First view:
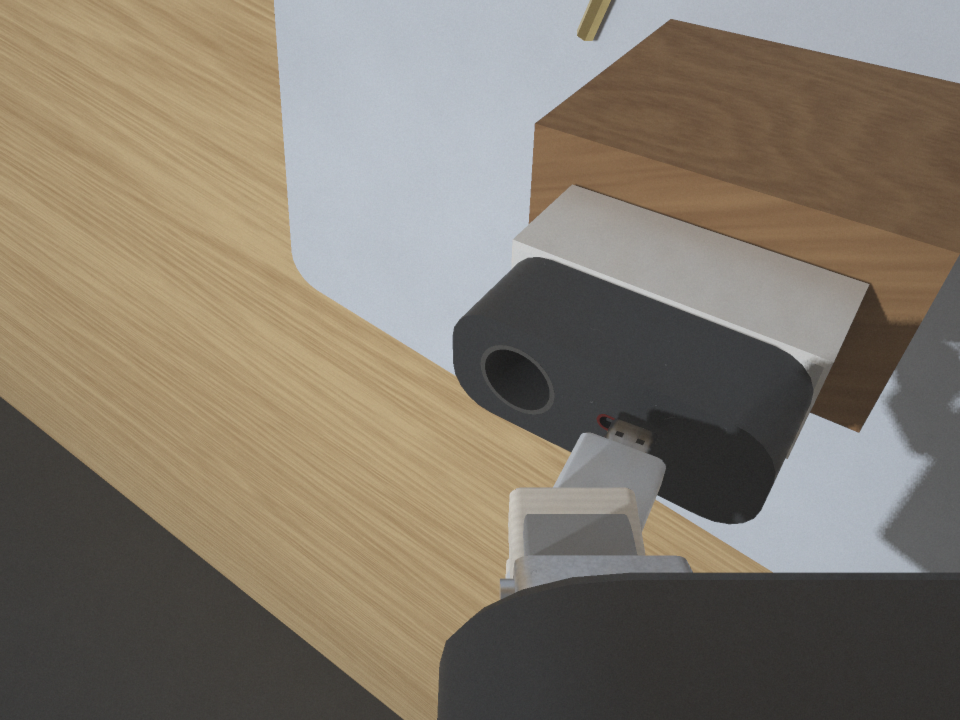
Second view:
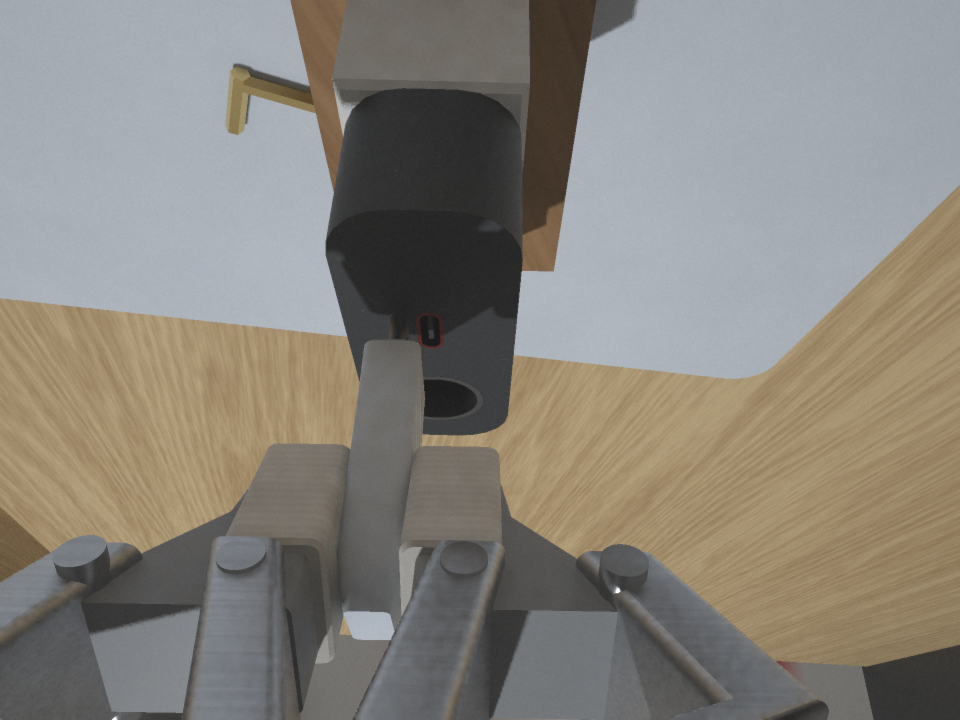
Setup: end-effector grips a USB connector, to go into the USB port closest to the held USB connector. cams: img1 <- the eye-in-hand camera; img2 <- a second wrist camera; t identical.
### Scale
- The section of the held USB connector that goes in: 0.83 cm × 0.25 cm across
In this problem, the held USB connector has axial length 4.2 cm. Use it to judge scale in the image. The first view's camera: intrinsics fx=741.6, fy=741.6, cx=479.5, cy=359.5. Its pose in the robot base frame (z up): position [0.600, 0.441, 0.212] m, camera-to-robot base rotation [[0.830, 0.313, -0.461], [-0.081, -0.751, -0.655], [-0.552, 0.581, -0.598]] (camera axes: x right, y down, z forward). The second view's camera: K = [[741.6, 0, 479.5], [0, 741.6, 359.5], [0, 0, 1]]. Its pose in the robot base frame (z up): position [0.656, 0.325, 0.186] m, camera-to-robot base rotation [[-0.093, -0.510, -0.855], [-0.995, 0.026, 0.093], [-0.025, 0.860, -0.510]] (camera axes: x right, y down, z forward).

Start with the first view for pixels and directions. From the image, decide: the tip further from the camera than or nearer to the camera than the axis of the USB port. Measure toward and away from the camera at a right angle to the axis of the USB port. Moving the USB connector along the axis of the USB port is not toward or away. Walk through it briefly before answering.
The first view: tip at [635, 429], USB port at [621, 429]
The second view: tip at [400, 331], USB port at [430, 331]
Let g be the gap along the axis, d the offset away from the first view's camera, and s the offset to the right in the first view
s ≈ 2.0 mm
In the first view it looks -1.4 mm out along the axis: 0.77 g + 0.63 d - 0.01 s = -1.4
In the second view it looks -4.3 mm across the axis (right is positive): 0.99 d + 0.16 s = -4.3
Solving: g = 2.0 mm, d = -4.7 mm
So: nearer

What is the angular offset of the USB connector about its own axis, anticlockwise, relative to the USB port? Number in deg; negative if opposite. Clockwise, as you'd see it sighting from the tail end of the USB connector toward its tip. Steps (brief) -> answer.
Across its tip, its midline runs from [612, 420] to [658, 437]
Matched to the USB port, that would run from [612, 420] to [658, 437]
So it's rolled about 0°
So: 0

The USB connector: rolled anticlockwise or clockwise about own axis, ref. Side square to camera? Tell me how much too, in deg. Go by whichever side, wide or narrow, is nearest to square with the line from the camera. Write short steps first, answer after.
Across its tip, its midline runs from [612, 420] to [658, 437]
Square to the camera, that would run from [613, 419] to [657, 439]
So it's rolled about 8° anticlockwise
So: anticlockwise, 8°

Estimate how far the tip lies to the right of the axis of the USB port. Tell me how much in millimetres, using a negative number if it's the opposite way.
2.0
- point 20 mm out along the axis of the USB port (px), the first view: [567, 507]
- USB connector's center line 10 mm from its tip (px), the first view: [615, 471]
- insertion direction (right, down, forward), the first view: [0.55, -0.58, 0.60]
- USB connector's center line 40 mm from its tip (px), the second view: [372, 605]
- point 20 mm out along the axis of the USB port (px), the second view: [421, 454]
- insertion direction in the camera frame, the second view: [0.03, -0.86, 0.51]
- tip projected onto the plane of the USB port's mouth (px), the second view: [401, 319]
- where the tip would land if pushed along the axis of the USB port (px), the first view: [640, 421]

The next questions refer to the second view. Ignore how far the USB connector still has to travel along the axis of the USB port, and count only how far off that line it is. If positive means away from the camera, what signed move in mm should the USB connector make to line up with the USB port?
+2.6 mm

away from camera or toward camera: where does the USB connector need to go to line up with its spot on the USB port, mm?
away from camera, 2.6 mm
